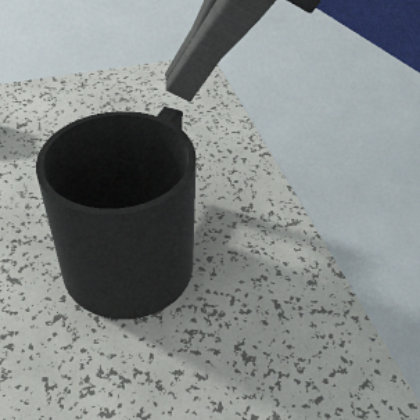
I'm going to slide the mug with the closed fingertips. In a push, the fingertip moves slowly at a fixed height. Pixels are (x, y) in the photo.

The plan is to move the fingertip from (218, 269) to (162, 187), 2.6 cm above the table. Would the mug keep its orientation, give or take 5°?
No.
